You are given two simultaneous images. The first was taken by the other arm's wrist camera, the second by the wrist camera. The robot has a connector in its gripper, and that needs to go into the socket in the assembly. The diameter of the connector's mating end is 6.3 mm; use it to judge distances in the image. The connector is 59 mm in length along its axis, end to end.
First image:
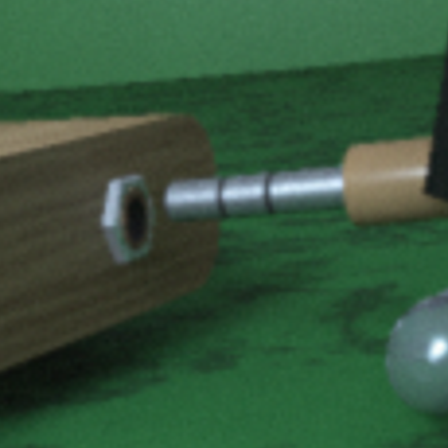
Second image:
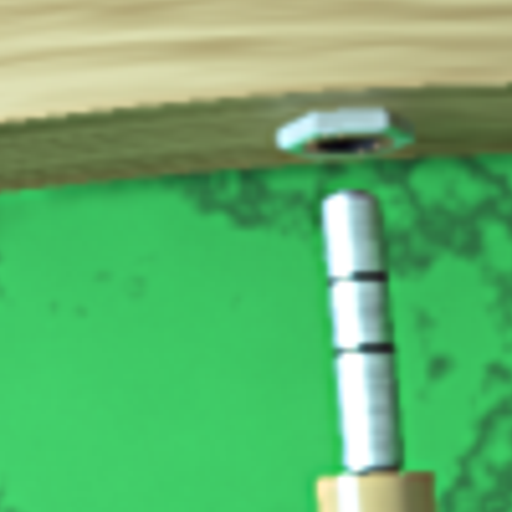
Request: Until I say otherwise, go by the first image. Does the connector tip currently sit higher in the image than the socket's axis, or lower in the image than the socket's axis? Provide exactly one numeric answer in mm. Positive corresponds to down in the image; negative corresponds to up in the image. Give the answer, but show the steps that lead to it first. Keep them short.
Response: Tip at [170, 202], socket at [136, 219]
Gap along the axis ≈ 6.2 mm
Pushed straight in, it lands at [133, 203]
Its miss has a component of 15.5 px up in the image
Scale that way ≈ 6.43 px/mm
Offset = 15.5 / 6.43 = 2.4 mm
=> -2.4
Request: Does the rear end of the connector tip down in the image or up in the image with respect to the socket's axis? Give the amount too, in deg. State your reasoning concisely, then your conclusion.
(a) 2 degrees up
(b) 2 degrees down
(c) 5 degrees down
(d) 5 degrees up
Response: Tip at [170, 202]
30 mm back along its center line: [357, 186]
If it were straight, that would be at [357, 193]
The difference has a component of 6.9 px up in the image
At about 6.76 px/mm, that's 6.9 / 6.76 = 1.0 mm
Its rear end leans asin(1.0 / 30) = 2° that way, so its tip points down in the image
=> a
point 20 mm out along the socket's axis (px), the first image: [257, 214]
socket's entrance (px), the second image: [348, 145]
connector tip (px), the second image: [350, 195]
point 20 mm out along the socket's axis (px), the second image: [363, 325]
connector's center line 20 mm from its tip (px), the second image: [367, 380]
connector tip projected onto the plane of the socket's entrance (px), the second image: [345, 139]
